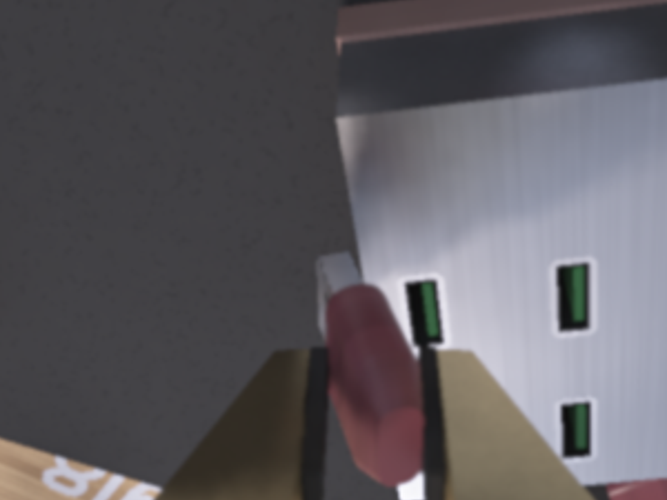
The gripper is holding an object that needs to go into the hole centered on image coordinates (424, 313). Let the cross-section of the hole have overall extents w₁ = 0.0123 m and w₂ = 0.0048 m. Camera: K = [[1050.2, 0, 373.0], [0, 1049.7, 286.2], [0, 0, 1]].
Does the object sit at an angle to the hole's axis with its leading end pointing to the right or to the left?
left
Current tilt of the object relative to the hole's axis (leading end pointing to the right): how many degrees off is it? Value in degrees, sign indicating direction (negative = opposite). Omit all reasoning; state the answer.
-15
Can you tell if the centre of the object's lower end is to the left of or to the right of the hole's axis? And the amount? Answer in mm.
left, 13 mm
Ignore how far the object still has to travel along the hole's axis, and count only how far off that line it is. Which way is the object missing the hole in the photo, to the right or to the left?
It's missing it to the left.
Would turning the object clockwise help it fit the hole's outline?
No.
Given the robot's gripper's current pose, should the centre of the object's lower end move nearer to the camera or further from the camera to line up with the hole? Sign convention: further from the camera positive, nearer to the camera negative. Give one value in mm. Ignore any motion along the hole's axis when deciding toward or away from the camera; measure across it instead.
7
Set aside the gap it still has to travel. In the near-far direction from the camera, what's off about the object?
It's too near the camera.
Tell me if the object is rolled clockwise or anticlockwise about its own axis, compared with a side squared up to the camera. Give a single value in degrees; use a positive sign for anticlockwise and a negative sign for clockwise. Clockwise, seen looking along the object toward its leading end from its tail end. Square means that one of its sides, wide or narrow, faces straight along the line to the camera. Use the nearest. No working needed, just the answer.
-17
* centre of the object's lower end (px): (333, 289)
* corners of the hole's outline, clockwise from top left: (403, 281), (437, 277), (444, 344), (412, 347)
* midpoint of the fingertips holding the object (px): (373, 362)
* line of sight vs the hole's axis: 38°
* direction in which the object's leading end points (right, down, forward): [-0.27, -0.56, 0.79]
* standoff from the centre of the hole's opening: 3 mm
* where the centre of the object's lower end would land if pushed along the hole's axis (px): (334, 275)
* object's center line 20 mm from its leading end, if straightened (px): (329, 388)
